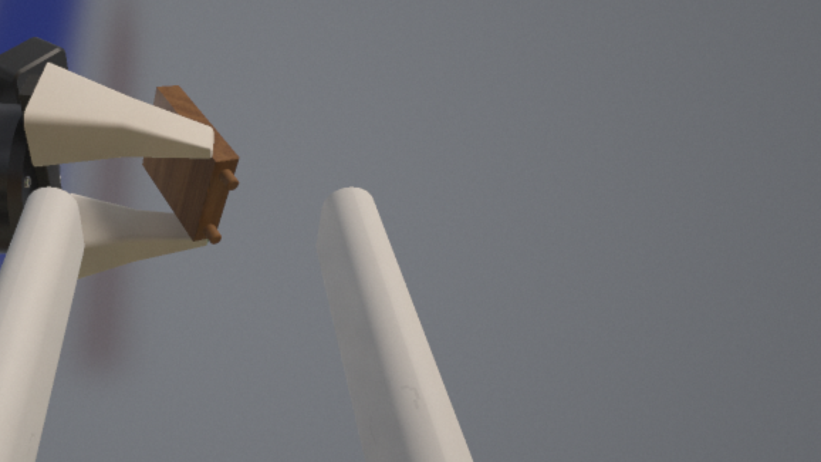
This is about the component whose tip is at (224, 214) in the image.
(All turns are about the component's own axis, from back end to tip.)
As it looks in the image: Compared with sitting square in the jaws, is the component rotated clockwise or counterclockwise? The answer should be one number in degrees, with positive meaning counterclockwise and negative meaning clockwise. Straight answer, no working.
-11
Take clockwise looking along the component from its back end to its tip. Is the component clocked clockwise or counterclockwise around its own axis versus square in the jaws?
counterclockwise
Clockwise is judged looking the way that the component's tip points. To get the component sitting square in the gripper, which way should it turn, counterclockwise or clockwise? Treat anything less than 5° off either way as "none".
clockwise
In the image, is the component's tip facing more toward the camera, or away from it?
toward
